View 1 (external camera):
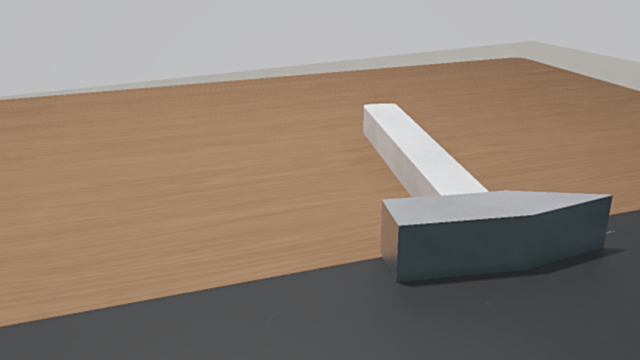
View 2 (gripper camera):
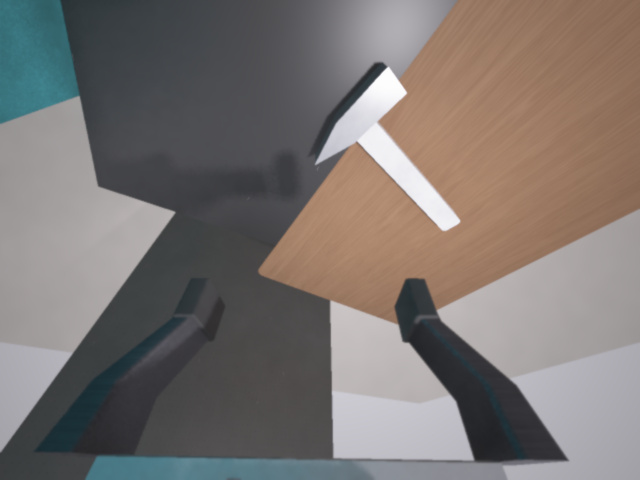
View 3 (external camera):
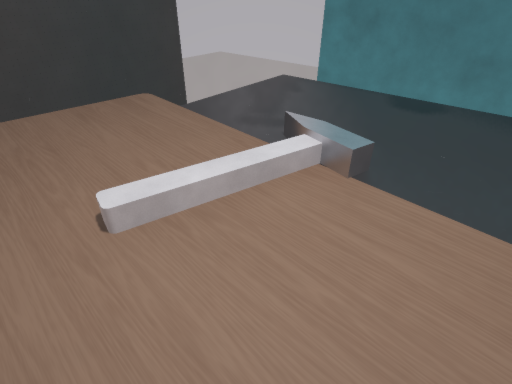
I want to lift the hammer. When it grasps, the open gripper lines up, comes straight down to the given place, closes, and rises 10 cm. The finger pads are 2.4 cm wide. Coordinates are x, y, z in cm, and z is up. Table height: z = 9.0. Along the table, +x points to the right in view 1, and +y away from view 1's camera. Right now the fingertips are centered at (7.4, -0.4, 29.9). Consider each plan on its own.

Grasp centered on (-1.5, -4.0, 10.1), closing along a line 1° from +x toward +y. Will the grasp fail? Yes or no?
Yes

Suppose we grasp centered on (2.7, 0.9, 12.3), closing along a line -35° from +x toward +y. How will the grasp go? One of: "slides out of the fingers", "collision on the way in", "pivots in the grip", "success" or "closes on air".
closes on air

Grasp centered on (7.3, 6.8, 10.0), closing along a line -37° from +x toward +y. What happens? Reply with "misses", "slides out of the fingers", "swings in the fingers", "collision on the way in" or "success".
collision on the way in

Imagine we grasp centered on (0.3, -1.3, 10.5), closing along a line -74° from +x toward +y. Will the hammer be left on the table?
No

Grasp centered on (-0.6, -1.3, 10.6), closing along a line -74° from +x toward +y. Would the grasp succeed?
Yes

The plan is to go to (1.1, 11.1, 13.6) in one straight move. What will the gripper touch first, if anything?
Nothing
